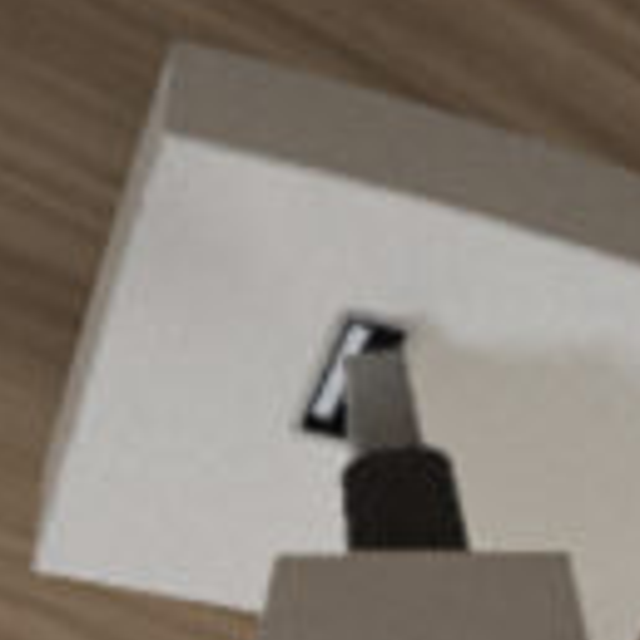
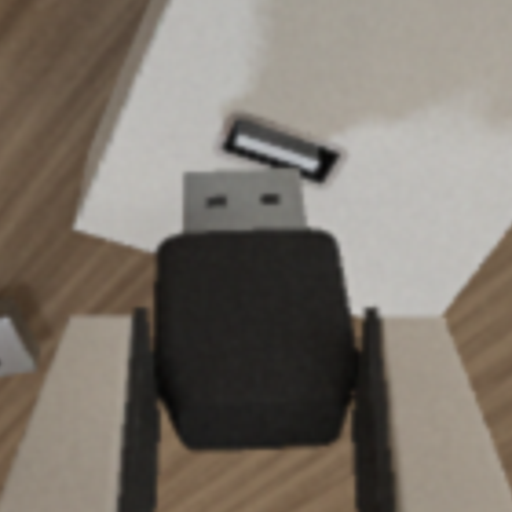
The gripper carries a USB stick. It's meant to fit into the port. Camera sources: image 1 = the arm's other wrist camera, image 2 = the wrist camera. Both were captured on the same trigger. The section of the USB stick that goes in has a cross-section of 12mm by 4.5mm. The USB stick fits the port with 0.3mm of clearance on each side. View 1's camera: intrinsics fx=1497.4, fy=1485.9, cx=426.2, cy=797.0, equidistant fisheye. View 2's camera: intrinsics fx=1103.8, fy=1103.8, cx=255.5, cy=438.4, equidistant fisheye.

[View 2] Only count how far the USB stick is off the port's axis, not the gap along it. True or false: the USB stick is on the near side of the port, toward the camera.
True
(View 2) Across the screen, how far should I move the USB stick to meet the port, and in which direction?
4.2 mm to the right
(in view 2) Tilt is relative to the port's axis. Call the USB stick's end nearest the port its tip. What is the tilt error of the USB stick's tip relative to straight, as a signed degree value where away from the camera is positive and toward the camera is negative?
+3.8°
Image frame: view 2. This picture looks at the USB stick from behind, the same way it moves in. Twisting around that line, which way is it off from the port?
Counterclockwise.
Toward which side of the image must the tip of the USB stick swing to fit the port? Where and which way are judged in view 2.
Right
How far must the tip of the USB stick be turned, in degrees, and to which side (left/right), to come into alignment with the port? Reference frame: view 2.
4.0 degrees, right
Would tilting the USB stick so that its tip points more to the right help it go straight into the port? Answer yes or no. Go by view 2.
yes
